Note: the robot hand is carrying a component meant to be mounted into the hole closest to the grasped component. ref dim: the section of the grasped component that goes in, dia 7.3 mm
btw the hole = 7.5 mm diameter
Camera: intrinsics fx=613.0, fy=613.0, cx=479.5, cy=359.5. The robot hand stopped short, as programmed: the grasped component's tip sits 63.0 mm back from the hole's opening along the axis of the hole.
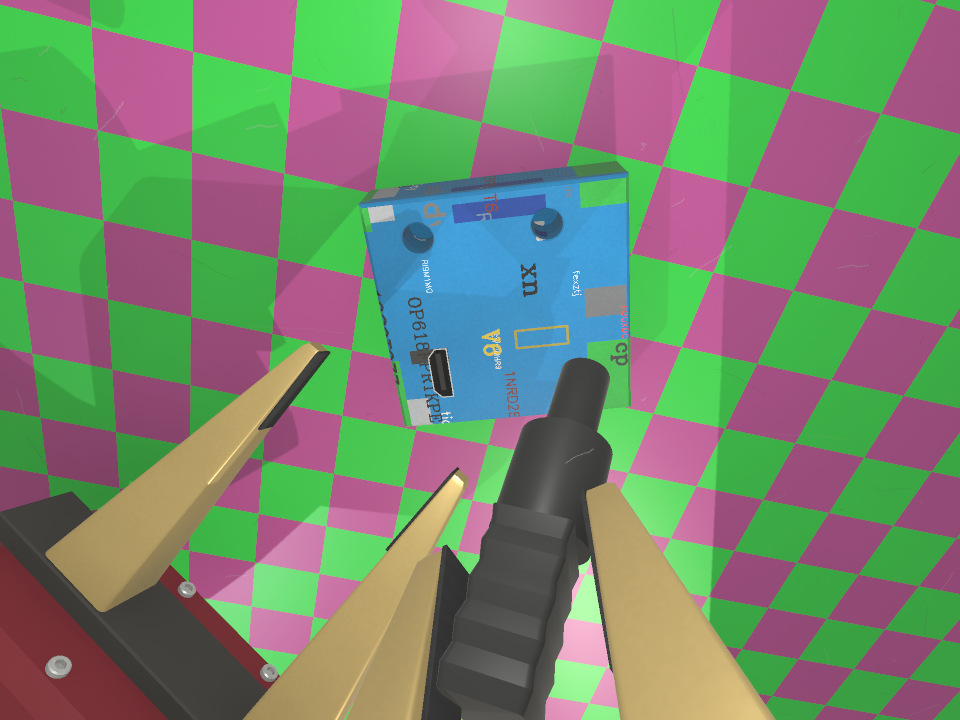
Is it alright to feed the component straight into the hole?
No. Swing the component's rear end 24° right and 18° toward the camera, pivoting on its tip. Shift the component 6 mm toward the camera. Then slide it straight in.
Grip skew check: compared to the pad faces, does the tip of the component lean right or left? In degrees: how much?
right, 27°
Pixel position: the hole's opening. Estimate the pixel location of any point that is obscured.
(547, 224)
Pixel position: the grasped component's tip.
(586, 373)
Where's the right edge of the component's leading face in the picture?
(610, 374)
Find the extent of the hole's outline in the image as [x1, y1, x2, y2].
[531, 208, 563, 239]
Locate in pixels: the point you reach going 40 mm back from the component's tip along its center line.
(509, 646)
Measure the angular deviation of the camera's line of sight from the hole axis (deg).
16°
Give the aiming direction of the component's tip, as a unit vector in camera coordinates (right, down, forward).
[0.32, -0.74, 0.59]
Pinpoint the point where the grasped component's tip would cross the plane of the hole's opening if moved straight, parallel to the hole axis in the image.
(551, 247)
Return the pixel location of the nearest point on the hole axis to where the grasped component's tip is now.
(579, 339)
